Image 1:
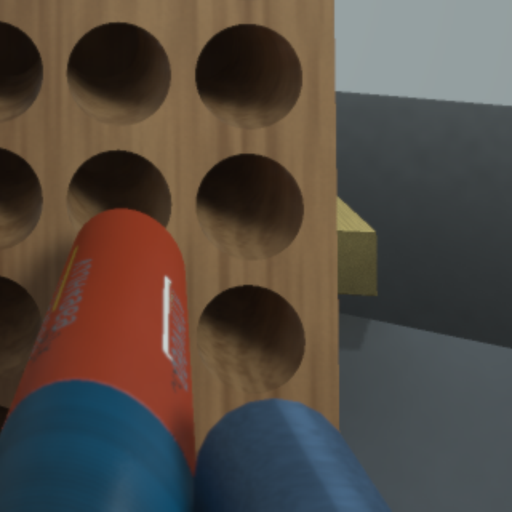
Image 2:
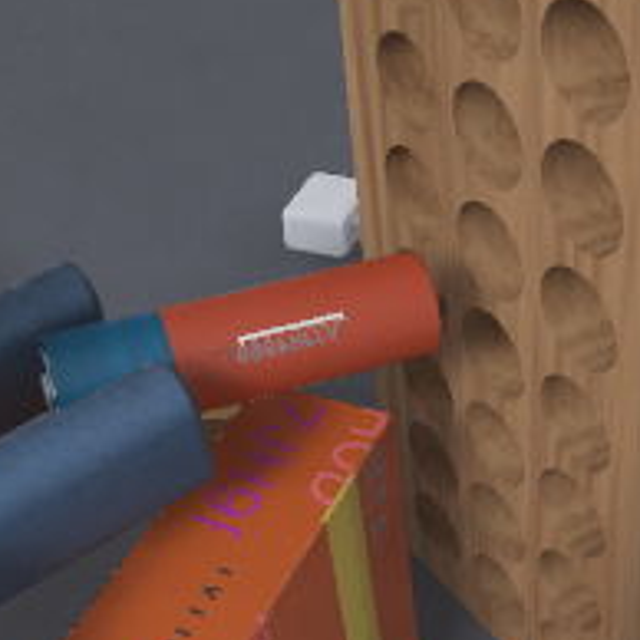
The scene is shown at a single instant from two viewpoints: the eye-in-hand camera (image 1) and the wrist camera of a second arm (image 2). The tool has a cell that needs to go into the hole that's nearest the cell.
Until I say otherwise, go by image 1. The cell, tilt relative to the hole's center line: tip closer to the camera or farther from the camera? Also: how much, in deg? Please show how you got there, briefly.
Tip at x=127, y=266
30 mm back along its center line: x=109, y=382
If it were straight, that would be at x=162, y=410
The difference has a component of 33.3 px closer to the camera
At about 9.14 px/mm, that's 33.3 / 9.14 = 3.6 mm
Its back end leans asin(3.6 / 30) = 7° that way, so its tip points farther from the camera
Answer: Farther, 7°

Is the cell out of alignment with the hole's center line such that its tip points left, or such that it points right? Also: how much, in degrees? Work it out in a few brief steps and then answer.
Tip at x=127, y=266
30 mm back along its center line: x=109, y=382
If it were straight, that would be at x=162, y=410
The difference has a component of 45.3 px left
At about 8.81 px/mm, that's 45.3 / 8.81 = 5.1 mm
Its back end leans asin(5.1 / 30) = 10° that way, so its tip points right
Answer: Right, 10°

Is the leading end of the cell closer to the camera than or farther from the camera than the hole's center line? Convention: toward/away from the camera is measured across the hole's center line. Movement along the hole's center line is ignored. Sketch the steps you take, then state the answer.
Image 1: tip at x=127, y=266, hole at x=118, y=202
Image 2: tip at x=420, y=301, hole at x=489, y=252
Let g be the gap along the axis, d the offset away from image 1's camera, and s the offset to the right in image 1
s ≈ -1.4 mm
In image 1 it looks 9.4 mm out along the axis: 0.4 g + 0.92 d + 0.01 s = 9.4
In image 2 it looks 14.4 mm out along the axis: 0.88 g + 0.22 d - 0.42 s = 14.4
Solving: g = 14.7 mm, d = 3.8 mm
Answer: Farther

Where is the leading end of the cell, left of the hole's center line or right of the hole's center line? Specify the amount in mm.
Left, 1.4 mm
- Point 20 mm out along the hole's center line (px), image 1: x=134, y=258
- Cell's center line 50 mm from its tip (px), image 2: x=140, y=370
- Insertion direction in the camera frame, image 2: [0.79, -0.37, 0.50]
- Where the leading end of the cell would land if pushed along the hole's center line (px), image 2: x=488, y=269
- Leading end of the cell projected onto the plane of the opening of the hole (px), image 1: x=116, y=224
